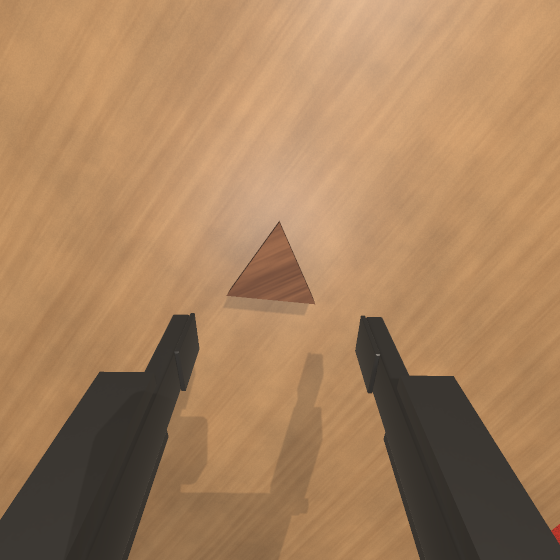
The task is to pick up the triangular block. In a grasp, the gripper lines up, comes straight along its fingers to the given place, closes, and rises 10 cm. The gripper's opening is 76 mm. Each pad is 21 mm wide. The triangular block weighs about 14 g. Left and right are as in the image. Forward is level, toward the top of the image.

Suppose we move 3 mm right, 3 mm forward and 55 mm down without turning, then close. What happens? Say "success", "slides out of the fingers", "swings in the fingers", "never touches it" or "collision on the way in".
success

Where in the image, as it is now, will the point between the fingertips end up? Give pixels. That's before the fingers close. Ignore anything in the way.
[282, 293]

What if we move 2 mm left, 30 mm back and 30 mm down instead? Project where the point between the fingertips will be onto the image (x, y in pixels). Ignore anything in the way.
[275, 359]

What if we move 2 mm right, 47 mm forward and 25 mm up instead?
[283, 239]

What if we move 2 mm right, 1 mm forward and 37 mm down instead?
[281, 305]

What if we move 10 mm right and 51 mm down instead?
[294, 300]
